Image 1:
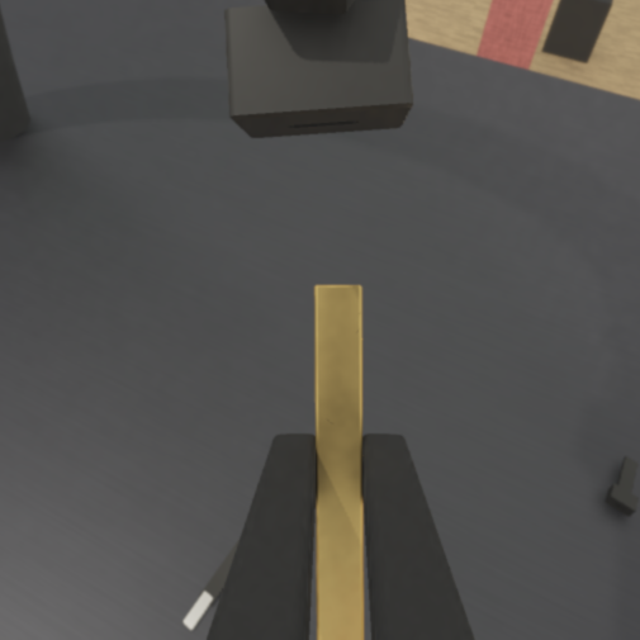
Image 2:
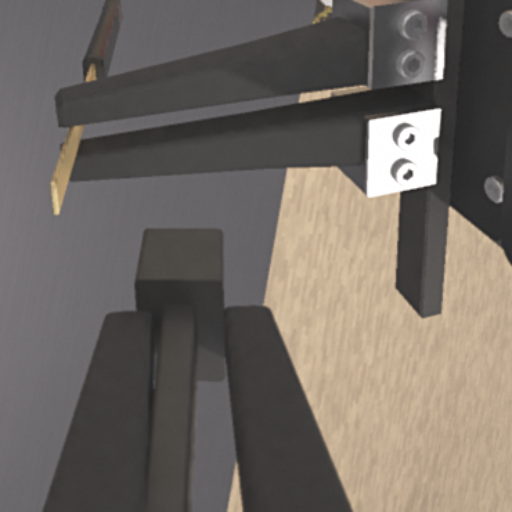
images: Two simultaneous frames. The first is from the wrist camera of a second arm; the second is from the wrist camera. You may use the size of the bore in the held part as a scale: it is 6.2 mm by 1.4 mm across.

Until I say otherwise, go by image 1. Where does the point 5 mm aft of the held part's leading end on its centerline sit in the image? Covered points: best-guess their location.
[320, 68]

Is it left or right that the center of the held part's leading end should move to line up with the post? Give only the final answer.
right

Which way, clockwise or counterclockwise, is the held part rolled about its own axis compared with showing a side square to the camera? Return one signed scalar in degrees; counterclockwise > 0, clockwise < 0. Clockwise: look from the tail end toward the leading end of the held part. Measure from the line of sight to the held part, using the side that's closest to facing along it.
-2

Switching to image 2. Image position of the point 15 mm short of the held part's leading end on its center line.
[177, 378]

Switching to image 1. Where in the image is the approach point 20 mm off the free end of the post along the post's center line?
[337, 120]

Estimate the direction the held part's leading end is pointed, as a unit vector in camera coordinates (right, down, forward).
[0.07, 0.99, -0.08]

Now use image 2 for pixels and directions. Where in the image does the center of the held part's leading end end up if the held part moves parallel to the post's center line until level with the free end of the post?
[181, 199]

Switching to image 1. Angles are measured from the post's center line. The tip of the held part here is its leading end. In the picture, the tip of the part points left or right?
right

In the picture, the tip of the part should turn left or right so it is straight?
left

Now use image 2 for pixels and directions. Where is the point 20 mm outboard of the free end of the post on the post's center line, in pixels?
[25, 289]

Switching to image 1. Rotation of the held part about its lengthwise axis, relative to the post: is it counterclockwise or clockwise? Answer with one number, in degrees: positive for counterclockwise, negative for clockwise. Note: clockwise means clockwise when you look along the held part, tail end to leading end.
-1

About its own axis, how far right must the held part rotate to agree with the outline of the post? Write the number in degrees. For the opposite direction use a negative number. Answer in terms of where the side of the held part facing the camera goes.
1

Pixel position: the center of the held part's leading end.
[323, 124]

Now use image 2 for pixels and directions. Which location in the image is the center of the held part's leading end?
[185, 274]

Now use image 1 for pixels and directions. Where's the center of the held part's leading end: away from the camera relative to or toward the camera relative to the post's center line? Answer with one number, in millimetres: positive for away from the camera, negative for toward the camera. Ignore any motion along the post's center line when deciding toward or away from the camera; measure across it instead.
-19

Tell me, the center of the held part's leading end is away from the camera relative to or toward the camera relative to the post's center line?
toward

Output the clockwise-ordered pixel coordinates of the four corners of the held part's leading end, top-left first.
[228, 119], [415, 106], [402, 128], [249, 139]

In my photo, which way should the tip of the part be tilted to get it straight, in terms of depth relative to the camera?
Away from the camera

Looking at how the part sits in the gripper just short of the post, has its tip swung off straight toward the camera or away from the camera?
Its tip has swung 5° toward the camera.

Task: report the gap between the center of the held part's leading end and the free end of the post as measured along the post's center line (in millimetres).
18 mm

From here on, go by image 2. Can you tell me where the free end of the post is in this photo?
[54, 199]

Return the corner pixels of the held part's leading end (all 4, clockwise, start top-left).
[143, 226], [223, 227], [224, 321], [149, 319]

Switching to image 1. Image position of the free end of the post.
[338, 285]

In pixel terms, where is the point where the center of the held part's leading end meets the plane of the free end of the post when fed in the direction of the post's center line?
[324, 326]

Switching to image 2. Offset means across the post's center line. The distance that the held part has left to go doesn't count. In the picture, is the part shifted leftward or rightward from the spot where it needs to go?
It's shifted rightward.

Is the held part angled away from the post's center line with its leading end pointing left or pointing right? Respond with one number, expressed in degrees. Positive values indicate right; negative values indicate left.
4
